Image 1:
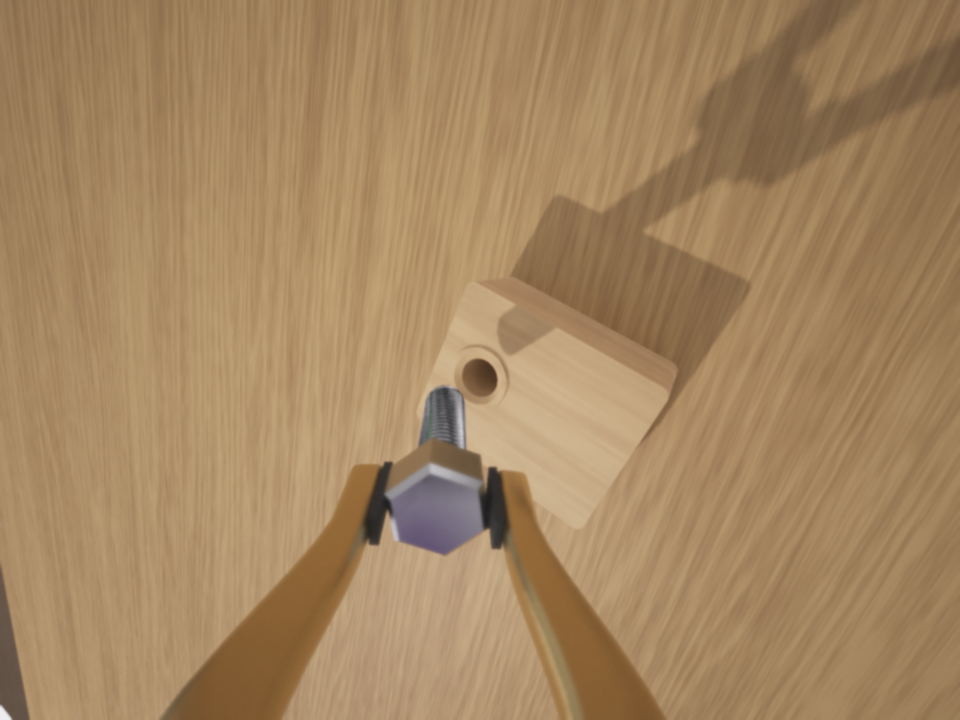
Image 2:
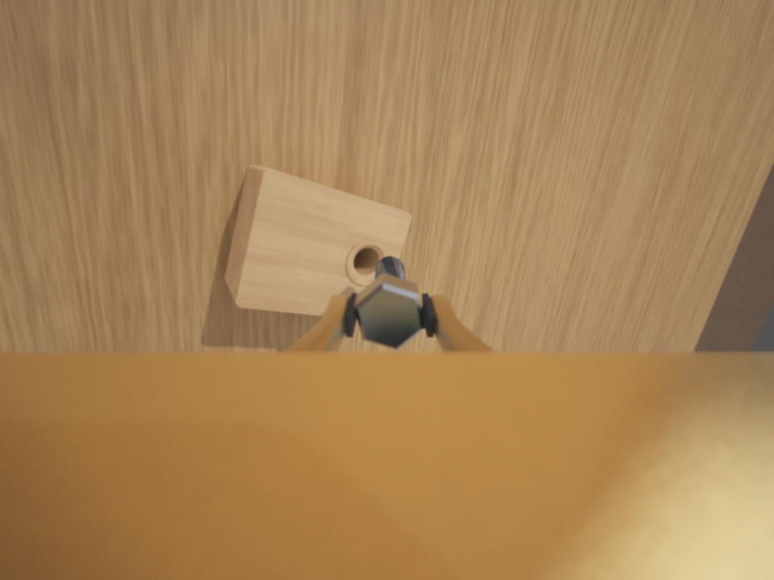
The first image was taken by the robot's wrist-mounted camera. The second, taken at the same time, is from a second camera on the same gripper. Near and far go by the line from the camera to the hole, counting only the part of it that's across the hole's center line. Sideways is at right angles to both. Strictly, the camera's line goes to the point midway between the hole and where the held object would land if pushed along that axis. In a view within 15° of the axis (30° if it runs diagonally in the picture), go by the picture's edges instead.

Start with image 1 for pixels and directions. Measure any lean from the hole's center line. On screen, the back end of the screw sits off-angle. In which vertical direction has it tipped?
Down

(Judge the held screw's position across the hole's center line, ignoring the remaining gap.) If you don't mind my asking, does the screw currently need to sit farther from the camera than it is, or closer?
closer

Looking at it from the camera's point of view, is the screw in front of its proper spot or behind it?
behind

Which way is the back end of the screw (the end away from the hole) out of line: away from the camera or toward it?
Toward it

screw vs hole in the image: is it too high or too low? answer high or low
low

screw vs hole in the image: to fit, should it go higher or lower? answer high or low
high
